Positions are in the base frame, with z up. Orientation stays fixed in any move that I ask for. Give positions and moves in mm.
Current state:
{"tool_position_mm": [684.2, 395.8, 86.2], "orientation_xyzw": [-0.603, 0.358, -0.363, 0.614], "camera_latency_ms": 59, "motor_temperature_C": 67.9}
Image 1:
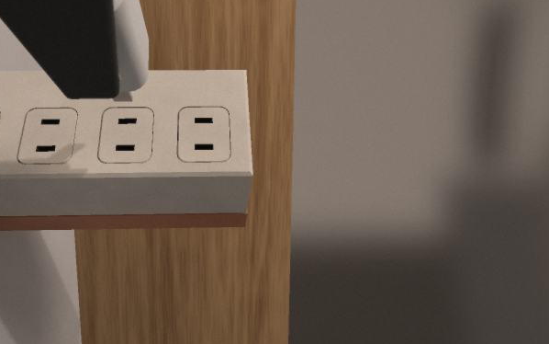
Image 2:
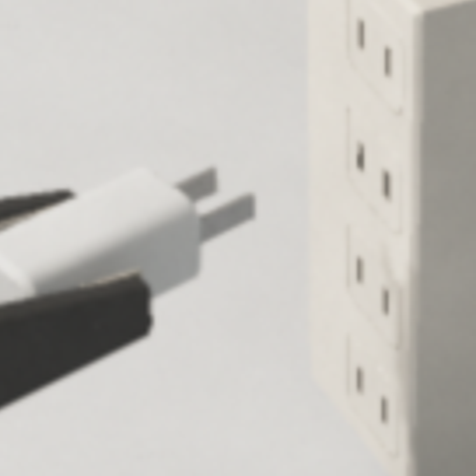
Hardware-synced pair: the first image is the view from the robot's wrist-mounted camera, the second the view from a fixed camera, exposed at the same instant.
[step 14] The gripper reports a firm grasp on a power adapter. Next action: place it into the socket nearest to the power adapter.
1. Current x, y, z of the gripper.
[684.2, 395.8, 86.2]
